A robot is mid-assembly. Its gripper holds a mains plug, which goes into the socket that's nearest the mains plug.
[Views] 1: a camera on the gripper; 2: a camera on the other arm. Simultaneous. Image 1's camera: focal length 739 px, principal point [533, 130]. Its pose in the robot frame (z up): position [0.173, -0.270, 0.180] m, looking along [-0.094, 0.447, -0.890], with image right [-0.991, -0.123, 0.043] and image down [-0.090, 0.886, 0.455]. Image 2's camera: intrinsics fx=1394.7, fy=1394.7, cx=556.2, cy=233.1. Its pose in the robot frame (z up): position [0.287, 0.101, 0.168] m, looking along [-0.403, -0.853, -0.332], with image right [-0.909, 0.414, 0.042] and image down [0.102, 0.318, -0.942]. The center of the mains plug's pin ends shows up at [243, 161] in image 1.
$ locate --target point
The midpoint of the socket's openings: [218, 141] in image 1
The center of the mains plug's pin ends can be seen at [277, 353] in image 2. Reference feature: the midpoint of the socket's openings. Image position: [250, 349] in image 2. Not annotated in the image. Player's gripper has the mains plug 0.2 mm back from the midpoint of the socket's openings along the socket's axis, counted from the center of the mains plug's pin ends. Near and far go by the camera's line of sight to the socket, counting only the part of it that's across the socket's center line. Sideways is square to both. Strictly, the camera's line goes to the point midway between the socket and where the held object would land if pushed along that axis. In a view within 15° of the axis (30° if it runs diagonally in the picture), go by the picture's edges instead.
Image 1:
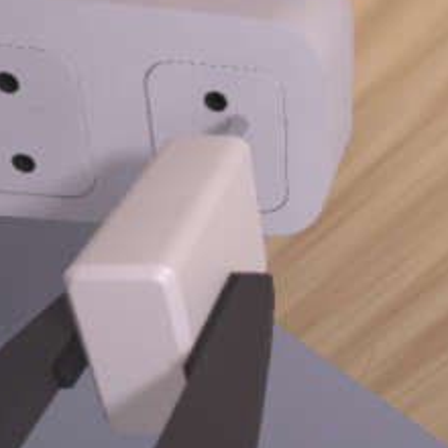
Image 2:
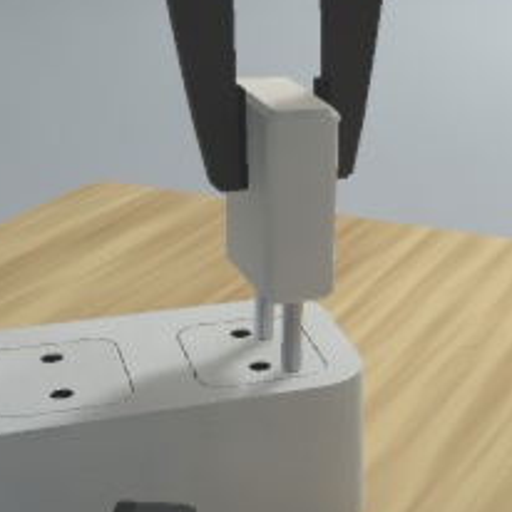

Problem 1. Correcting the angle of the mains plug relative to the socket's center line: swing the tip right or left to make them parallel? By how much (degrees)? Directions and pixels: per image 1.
right, 2 degrees
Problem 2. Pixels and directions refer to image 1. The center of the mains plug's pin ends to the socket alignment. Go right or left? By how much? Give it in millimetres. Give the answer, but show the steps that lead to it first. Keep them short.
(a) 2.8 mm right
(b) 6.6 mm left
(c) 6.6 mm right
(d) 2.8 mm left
Tip at [243, 161], socket at [218, 141]
Gap along the axis ≈ 0.2 mm
Pushed straight in, it lands at [244, 161]
Its miss has a component of 32.2 px right
Scale that way ≈ 4.86 px/mm
Offset = 32.2 / 4.86 = 6.6 mm
Answer: b
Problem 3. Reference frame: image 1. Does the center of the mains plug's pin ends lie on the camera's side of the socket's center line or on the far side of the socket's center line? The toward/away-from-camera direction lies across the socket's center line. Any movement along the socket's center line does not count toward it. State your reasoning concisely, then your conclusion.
Image 1: tip at [243, 161], socket at [218, 141]
Image 2: tip at [277, 353], socket at [250, 349]
Let g be the gap along the axis, d the offset away from image 1's camera, and s the offset to the right in image 1
s ≈ 6.6 mm
In image 1 it looks 0.9 mm out along the axis: 0.56 g + 0.83 d - 0.03 s = 0.9
In image 2 it looks -1.1 mm out along the axis: 0.91 g - 0.39 d - 0.13 s = -1.1
Solving: g = 0.2 mm, d = 1.2 mm
Answer: far side
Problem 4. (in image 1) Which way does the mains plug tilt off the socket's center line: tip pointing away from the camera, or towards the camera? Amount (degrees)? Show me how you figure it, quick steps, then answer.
If it were straight, the mains plug would be seen about 34° from end-on
It's seen about 33° from end-on
Its tail end leans 34 - 33 = 1° towards the camera, so its tip points away from the camera
Answer: away, 1 degree
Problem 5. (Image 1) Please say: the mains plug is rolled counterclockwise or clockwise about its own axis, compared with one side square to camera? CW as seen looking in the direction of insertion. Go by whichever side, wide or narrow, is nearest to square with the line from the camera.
counterclockwise
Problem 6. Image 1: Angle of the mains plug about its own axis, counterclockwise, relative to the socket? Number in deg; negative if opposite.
5
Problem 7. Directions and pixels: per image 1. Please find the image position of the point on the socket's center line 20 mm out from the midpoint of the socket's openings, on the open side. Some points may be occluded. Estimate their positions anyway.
[183, 190]
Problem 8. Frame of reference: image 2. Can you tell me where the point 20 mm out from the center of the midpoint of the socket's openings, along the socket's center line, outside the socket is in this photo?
[247, 266]
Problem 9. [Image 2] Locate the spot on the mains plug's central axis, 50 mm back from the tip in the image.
[280, 137]
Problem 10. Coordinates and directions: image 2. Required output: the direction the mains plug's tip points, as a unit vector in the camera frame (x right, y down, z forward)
[-0.07, 0.95, 0.31]
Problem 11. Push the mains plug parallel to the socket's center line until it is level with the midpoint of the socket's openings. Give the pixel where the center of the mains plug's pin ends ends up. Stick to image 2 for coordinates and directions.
[277, 354]
